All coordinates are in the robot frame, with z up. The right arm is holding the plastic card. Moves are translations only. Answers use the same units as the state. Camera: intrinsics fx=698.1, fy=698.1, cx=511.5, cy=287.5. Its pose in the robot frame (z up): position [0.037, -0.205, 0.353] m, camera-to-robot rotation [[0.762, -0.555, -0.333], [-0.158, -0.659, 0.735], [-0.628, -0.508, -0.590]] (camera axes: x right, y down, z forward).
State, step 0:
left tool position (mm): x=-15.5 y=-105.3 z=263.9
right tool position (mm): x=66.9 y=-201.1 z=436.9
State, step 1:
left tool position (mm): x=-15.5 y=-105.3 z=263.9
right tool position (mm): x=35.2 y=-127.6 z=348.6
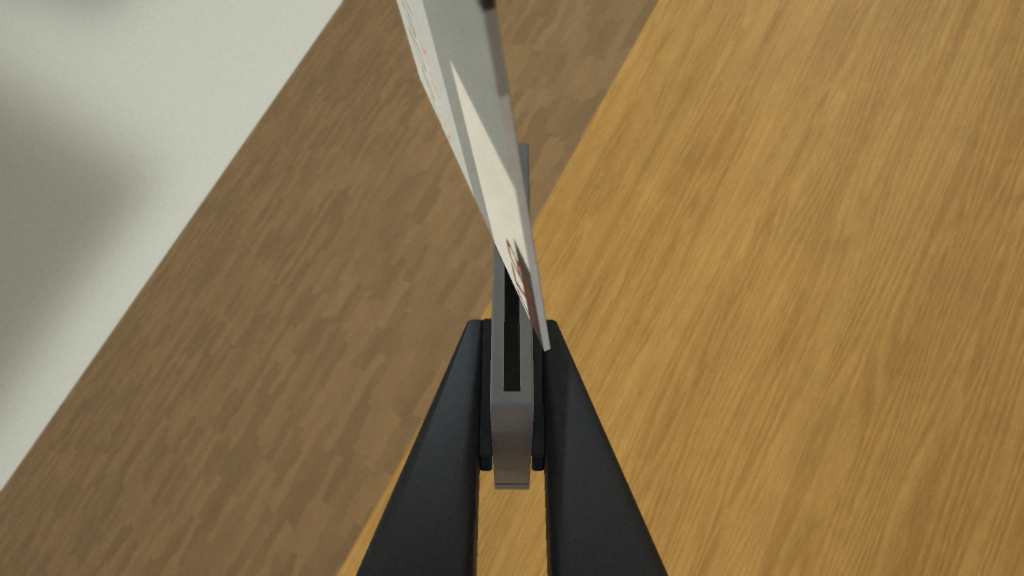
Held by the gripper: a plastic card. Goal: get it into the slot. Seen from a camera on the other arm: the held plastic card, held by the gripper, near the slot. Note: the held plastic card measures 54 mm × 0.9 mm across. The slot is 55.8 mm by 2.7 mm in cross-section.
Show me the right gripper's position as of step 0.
x=66.9 y=-201.1 z=436.9

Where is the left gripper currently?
x=-15.5 y=-105.3 z=263.9

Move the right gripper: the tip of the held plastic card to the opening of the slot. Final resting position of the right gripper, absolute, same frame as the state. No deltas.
x=26.2 y=-113.7 z=326.1
